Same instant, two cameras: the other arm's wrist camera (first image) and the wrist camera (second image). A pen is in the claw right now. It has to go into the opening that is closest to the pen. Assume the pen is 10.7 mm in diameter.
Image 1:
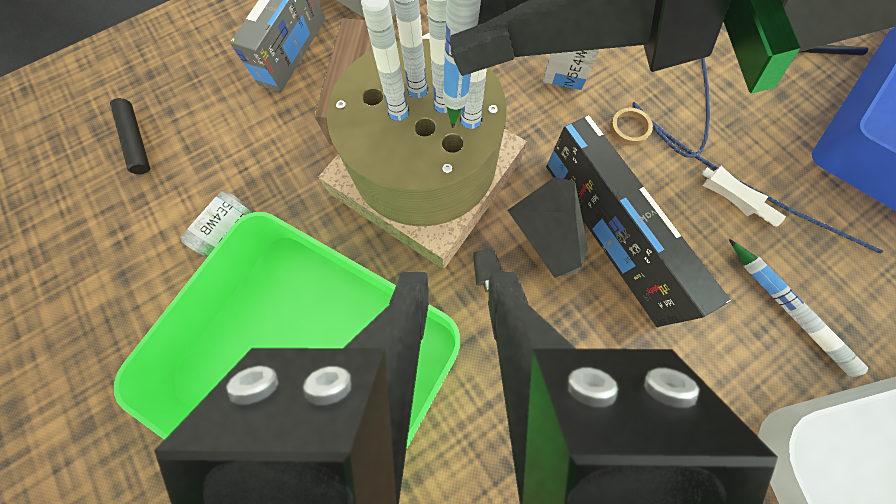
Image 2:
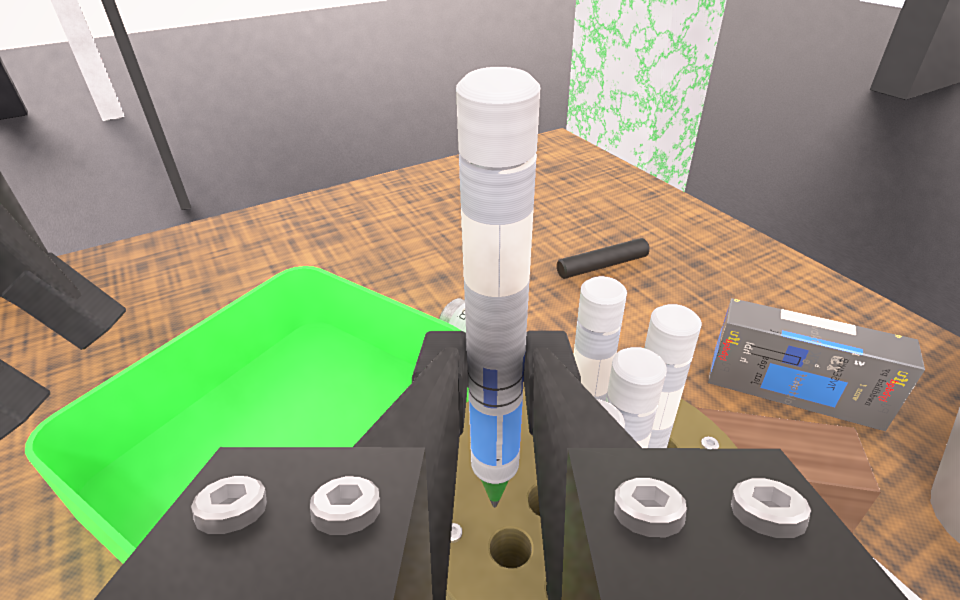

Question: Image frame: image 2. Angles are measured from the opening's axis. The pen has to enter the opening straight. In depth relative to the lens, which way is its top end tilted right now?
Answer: Toward the lens
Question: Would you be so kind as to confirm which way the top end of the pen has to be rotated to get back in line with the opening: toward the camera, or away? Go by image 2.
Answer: Away
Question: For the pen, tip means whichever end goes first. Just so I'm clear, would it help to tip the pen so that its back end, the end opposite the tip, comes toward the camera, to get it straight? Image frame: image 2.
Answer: No
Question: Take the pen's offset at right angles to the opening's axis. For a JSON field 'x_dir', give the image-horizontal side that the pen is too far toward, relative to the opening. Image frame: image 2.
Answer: left
